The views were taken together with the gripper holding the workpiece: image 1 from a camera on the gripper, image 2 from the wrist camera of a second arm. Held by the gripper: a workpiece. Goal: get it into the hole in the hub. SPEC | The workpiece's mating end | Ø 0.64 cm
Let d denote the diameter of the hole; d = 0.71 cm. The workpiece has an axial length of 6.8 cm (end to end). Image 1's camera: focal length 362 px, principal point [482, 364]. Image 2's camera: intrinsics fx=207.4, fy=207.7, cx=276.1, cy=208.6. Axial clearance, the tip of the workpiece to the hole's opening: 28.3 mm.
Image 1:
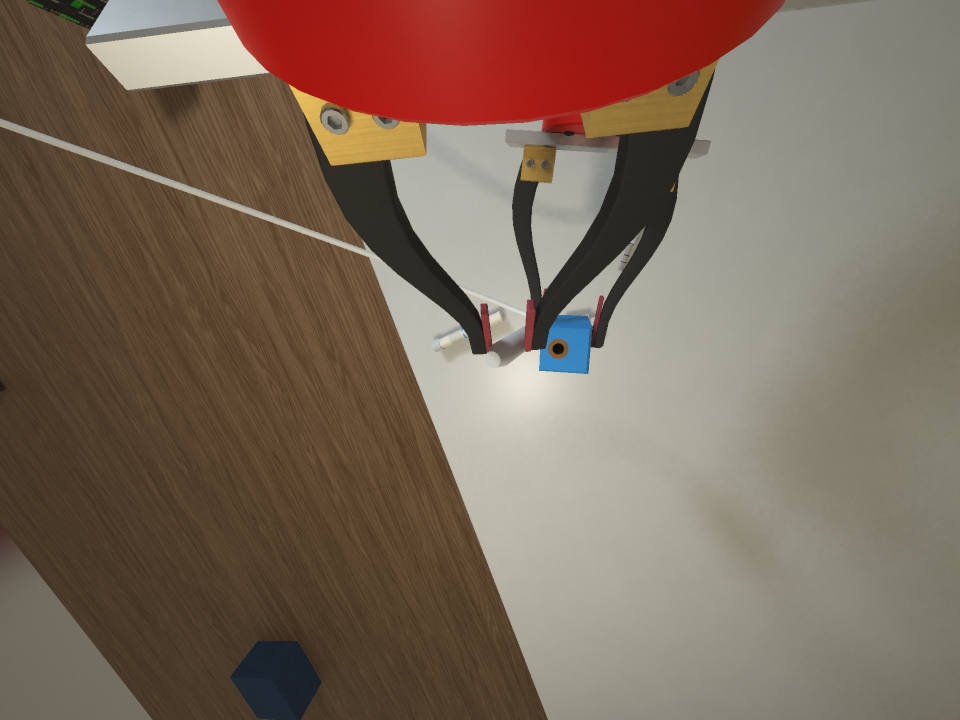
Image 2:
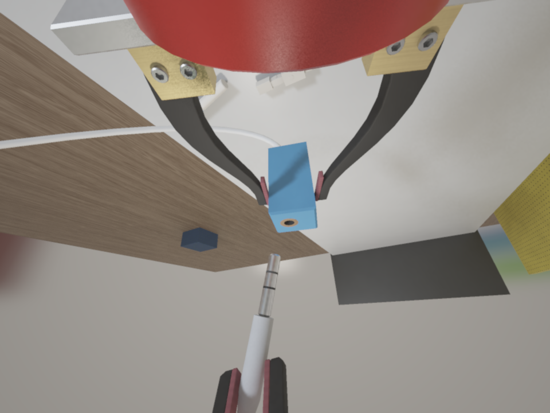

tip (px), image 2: [275, 254]
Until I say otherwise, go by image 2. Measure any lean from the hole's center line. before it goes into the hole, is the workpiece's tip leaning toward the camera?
yes
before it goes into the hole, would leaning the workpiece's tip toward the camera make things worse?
yes
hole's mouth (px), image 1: [558, 348]
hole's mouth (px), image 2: [289, 222]
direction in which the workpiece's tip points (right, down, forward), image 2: [0.18, -0.90, 0.41]
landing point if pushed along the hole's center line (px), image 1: [549, 317]
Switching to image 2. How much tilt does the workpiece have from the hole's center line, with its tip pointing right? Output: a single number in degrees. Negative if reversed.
12
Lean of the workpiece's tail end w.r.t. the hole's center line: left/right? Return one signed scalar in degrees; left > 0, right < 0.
12
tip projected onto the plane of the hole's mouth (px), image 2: [274, 209]
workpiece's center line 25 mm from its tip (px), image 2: [266, 305]
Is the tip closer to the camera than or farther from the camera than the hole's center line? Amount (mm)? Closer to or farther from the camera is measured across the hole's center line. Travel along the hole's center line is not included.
17.7 mm closer
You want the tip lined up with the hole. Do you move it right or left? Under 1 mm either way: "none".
right
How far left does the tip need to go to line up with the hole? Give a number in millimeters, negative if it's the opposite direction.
-9.2
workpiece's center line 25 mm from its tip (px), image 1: [530, 334]
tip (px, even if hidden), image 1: [546, 323]
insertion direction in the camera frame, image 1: [0.23, -0.23, 0.95]
